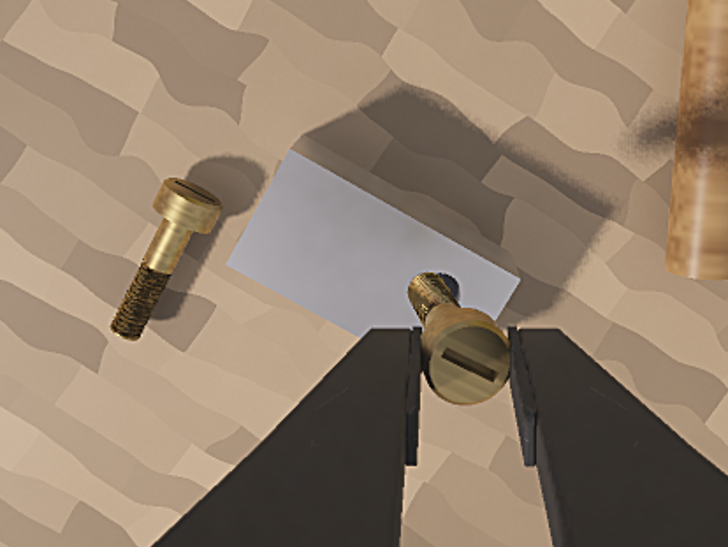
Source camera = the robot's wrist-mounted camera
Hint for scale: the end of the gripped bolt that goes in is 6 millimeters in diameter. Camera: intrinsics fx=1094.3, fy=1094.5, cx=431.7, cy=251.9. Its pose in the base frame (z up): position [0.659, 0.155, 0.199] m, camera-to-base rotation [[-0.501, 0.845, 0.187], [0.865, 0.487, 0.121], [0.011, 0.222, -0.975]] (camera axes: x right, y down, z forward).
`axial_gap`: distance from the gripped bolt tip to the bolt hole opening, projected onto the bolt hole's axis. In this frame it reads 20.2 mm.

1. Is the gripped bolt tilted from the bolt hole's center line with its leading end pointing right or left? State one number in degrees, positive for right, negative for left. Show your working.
Leading end at [426, 290]
20 mm back along its center line: [453, 337]
If it were straight, that would be at [427, 329]
The difference has a component of 26.5 px right
At about 7.58 px/mm, that's 26.5 / 7.58 = 3.5 mm
Its tail end leans asin(3.5 / 20) = 10° that way, so its leading end points left
Answer: -10
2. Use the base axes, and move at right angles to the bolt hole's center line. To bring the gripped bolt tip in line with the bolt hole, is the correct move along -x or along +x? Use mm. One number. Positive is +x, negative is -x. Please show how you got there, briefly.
Move right ≈ 2.4 mm, along [-0.50, 0.87, 0.00]
Move toward the bottom of the picture ≈ 5.8 mm, along [0.87, 0.50, 0.00]
x: 2.4 × -0.5 + 5.8 × 0.87 = 3.8 mm
Answer: 3.8
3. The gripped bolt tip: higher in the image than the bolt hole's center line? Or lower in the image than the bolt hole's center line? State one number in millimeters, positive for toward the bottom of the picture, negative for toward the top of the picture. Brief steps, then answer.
Leading end at [426, 290], bolt hole at [440, 293]
Gap along the axis ≈ 20.2 mm
Pushed straight in, it lands at [425, 259]
Its miss has a component of 33.6 px toward the top of the picture
Scale that way ≈ 5.78 px/mm
Offset = 33.6 / 5.78 = 5.8 mm
Answer: -5.8
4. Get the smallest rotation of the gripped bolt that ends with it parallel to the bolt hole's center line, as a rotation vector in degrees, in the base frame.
[10, 2, 0]
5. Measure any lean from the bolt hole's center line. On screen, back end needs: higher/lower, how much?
Higher, 3°
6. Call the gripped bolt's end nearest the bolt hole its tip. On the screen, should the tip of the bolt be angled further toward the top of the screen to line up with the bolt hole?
No
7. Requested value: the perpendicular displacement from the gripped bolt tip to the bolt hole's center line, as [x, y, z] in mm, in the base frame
[3.8, 5.0, 0.0]
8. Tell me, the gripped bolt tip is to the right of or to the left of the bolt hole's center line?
left
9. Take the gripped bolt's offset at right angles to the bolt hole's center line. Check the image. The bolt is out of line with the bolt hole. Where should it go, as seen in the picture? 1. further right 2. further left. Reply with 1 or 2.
1
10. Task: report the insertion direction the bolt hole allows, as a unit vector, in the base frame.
[0.00, 0.00, -1.00]
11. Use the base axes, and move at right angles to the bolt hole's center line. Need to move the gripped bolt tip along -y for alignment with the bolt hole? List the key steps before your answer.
Move right ≈ 2.4 mm, along [-0.50, 0.87, 0.00]
Move toward the bottom of the picture ≈ 5.8 mm, along [0.87, 0.50, 0.00]
y: 2.4 × 0.87 + 5.8 × 0.5 = 5.0 mm
Answer: no
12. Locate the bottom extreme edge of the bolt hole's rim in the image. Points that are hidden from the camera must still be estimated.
[440, 313]
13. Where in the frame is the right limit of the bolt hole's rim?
[460, 293]
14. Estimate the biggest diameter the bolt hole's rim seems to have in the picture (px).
42 px
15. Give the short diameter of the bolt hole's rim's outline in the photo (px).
40 px
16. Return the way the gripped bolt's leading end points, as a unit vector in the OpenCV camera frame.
[-0.19, -0.28, 0.94]
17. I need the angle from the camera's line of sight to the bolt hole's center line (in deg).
15°
